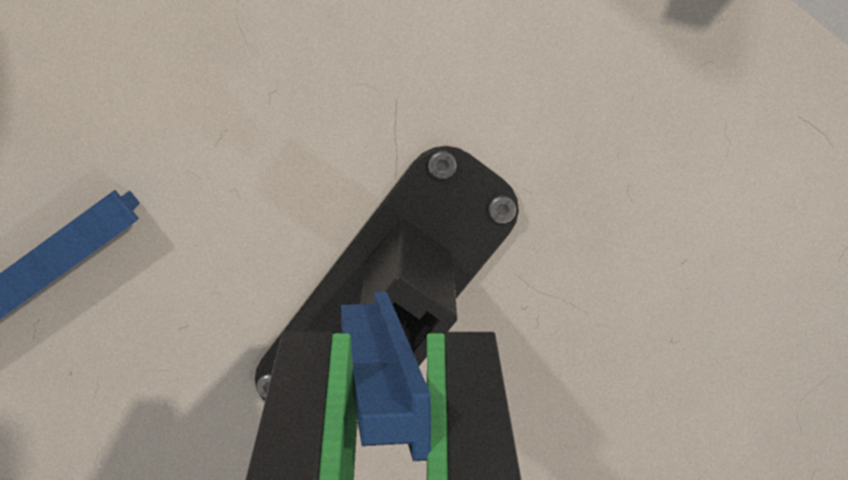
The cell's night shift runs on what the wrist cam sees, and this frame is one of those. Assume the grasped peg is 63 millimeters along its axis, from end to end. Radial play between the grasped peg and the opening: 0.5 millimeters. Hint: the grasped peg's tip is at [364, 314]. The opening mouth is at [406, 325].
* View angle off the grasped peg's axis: 13°
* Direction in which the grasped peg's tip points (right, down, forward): [-0.12, -0.14, 0.98]
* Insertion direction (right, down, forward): [0.00, -0.31, 0.95]
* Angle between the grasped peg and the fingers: 35°
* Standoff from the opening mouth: 8.8 mm
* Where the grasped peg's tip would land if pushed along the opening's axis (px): [366, 296]
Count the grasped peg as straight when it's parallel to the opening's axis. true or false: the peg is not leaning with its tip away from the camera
false
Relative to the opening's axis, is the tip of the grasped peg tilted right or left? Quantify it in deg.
Left, 6°
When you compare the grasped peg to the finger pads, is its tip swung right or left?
Left
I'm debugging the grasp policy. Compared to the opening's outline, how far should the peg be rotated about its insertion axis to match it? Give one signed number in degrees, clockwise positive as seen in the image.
37°
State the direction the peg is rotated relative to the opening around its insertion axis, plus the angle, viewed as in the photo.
counterclockwise, 37°
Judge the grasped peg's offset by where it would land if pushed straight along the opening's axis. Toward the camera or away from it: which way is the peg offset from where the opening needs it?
Toward
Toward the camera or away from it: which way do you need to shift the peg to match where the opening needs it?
Away
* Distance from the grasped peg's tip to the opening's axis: 9.7 mm
